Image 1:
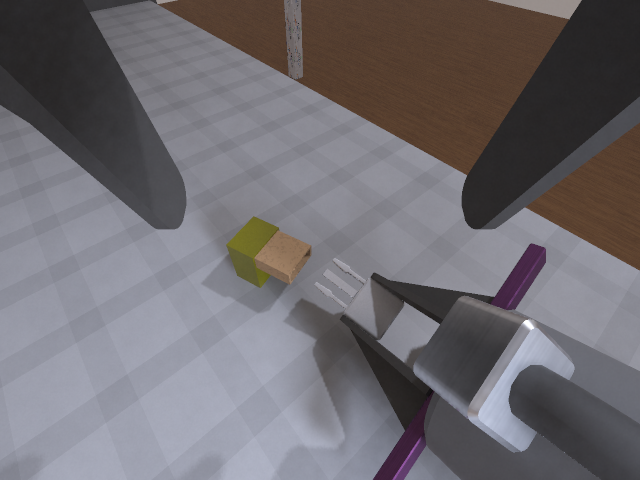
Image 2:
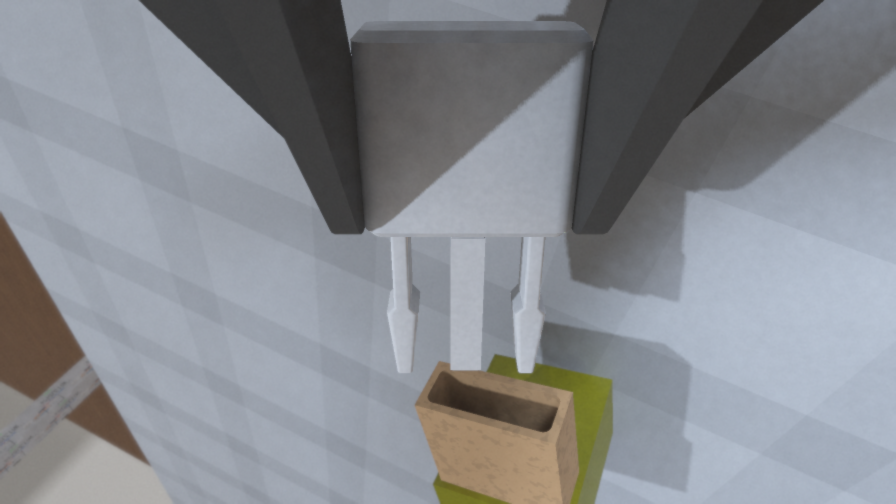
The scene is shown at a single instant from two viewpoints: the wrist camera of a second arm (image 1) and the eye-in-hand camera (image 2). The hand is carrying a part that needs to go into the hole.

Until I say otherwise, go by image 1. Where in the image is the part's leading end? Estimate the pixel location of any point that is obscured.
(324, 271)

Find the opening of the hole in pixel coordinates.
(300, 264)

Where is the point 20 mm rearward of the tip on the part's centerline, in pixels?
(354, 294)

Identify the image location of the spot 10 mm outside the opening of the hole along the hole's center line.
(315, 272)

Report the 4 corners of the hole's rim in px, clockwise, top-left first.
(310, 248), (310, 255), (291, 281), (290, 275)

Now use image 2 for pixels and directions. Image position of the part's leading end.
(464, 357)

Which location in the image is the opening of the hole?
(491, 398)

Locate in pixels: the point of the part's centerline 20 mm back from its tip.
(467, 230)

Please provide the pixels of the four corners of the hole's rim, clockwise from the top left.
(442, 368), (562, 396), (549, 434), (424, 400)

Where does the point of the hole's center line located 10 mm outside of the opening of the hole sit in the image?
(482, 358)

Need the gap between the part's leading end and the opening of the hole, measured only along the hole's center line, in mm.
15.5

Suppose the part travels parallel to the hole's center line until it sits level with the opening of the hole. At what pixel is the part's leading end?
(481, 423)

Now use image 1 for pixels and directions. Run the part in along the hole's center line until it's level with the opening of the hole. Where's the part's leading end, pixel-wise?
(300, 260)

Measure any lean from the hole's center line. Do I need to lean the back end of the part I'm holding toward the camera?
Yes.

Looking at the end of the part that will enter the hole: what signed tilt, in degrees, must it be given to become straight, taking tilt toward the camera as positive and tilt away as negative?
-9°

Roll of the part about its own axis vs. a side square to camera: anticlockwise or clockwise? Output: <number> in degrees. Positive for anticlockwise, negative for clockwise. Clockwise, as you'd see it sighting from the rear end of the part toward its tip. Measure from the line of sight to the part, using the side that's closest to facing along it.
-3

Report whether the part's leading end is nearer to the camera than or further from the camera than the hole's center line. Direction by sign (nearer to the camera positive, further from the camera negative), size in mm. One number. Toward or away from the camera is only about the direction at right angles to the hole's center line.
4.2

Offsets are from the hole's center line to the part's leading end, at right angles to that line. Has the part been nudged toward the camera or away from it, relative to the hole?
Toward it

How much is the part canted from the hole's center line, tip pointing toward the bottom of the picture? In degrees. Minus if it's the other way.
-11

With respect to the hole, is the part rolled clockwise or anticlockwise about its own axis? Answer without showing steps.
anticlockwise

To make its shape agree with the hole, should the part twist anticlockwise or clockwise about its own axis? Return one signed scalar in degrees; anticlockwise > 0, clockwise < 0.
-25

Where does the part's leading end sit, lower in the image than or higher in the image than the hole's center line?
higher

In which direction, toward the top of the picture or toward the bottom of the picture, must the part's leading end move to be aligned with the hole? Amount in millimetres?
2.4 mm down

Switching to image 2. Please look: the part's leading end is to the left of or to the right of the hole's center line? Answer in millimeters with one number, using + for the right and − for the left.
-2.6

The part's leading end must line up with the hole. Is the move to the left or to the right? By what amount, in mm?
2.6 mm right

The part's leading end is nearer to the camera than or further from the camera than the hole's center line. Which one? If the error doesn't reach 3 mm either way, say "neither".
nearer

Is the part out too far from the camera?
No
